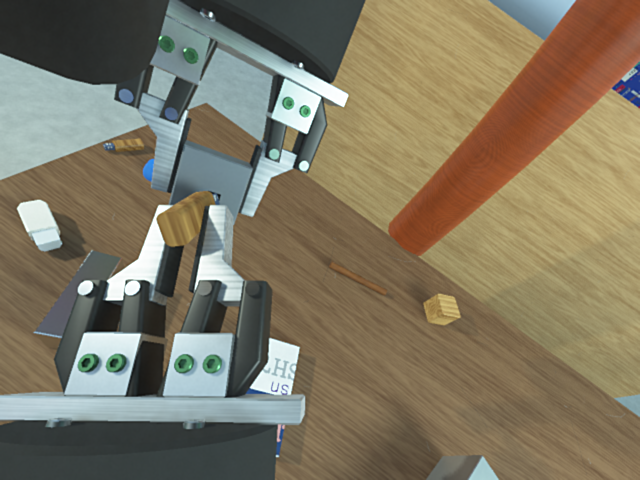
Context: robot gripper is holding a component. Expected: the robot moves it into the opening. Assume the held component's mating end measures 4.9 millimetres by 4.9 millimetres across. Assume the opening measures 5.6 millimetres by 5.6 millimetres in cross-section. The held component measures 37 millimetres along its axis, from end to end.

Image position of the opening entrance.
[212, 198]
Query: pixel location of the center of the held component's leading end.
[213, 199]
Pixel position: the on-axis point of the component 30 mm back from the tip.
[182, 222]
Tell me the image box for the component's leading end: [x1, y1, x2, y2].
[206, 193, 220, 205]
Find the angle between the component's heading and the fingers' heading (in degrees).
43°
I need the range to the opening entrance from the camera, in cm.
13.9 cm
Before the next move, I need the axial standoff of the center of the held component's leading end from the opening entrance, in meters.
0.0011 m
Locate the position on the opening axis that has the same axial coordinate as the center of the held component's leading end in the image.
[213, 199]
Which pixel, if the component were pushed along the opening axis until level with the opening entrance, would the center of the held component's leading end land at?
[213, 198]
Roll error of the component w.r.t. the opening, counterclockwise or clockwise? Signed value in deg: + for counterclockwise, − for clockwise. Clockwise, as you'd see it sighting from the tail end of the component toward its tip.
31
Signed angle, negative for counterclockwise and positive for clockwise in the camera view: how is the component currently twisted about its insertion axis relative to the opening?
-31°
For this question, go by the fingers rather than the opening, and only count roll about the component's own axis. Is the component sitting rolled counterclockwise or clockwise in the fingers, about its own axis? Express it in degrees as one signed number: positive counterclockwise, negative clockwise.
7
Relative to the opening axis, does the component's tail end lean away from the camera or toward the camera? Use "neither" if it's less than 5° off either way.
neither
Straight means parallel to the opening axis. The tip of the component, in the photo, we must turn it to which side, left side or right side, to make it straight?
left
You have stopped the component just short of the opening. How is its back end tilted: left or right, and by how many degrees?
Left, 20°
